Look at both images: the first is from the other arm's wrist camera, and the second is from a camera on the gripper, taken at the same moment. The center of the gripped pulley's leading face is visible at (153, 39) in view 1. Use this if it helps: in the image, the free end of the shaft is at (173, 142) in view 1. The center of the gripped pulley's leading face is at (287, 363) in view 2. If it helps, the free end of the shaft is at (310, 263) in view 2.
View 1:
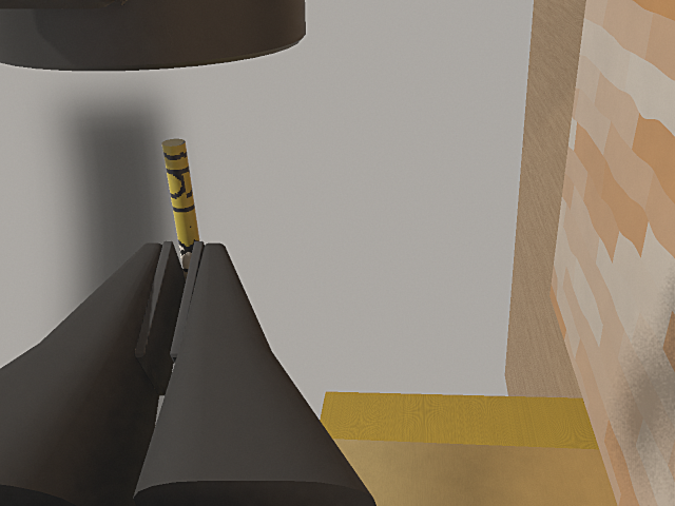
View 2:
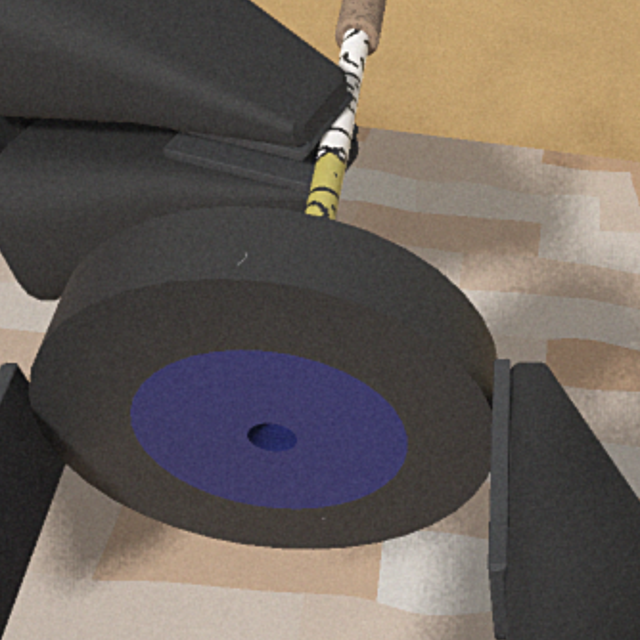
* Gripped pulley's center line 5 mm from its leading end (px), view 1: (148, 5)
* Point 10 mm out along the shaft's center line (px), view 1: (164, 85)
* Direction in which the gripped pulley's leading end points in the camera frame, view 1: [0.00, 0.86, 0.50]
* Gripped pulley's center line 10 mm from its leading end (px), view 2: (273, 432)
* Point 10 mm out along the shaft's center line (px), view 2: (299, 320)
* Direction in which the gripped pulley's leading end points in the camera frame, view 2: [-0.02, -0.76, 0.65]
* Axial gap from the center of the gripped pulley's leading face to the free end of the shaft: 17 mm
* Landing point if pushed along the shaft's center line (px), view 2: (309, 260)
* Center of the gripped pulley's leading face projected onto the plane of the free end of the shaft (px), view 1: (170, 142)
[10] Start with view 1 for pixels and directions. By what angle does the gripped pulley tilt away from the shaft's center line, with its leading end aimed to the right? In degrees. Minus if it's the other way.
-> 0
